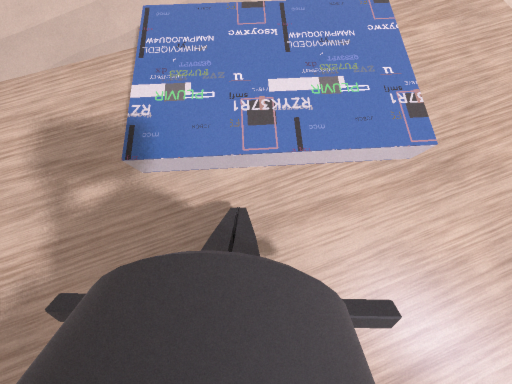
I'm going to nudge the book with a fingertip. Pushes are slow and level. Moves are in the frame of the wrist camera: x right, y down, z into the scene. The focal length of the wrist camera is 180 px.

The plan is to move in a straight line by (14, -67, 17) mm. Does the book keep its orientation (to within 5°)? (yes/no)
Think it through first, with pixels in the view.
The push goes from (238, 213) to (261, 112).
In the view, it goes mostly up.
The center of mass is at (272, 79).
The push's line passes through the center of mass.
Pushing up, through the center of mass, slides it with almost no turn.
Answer: yes

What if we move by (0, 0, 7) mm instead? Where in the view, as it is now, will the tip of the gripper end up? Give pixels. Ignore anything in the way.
(239, 211)

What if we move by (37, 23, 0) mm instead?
(300, 251)
